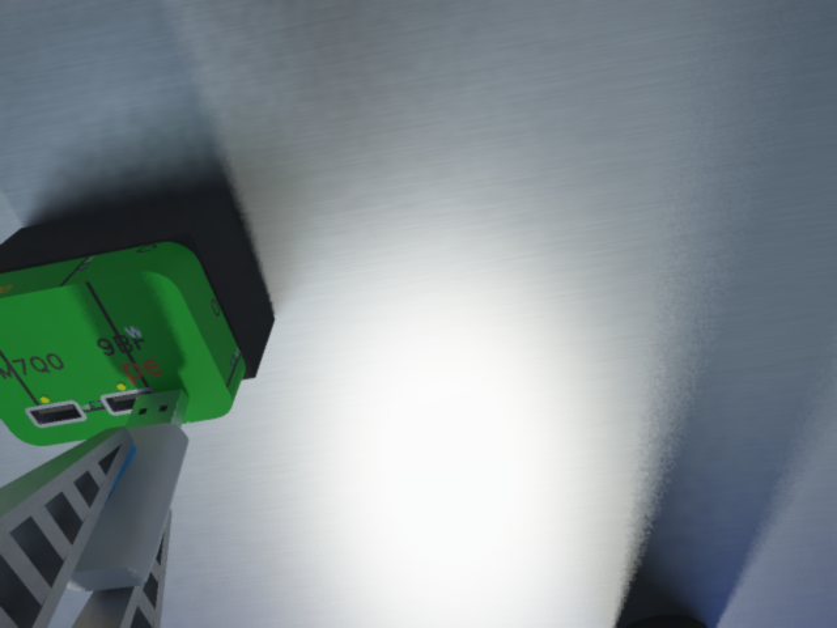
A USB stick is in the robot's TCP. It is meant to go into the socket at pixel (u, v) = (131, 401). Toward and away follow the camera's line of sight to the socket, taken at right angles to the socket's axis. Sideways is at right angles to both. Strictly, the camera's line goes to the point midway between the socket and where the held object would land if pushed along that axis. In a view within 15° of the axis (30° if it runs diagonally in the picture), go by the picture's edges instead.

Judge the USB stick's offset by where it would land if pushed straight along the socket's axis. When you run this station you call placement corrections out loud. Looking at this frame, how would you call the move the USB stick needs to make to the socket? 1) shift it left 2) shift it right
1
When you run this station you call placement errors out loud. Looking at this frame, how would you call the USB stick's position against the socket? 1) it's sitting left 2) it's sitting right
2
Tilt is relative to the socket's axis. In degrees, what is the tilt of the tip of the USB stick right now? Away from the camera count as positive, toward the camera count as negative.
-8°
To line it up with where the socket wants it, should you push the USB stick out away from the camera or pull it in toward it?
Push out
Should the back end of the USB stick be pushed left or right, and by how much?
Left, 7°
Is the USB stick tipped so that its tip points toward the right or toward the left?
Its tip points toward the left.
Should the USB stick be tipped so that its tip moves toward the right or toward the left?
Its tip should move toward the right.
